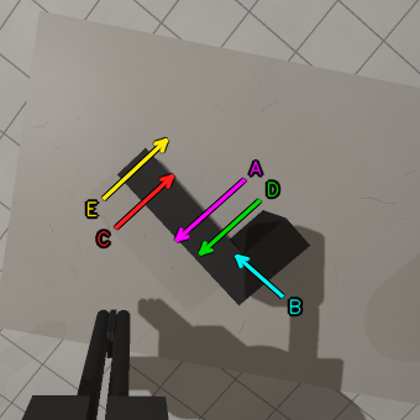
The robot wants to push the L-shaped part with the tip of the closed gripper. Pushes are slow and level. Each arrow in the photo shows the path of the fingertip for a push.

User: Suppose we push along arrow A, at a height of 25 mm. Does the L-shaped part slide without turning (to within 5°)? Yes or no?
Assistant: No
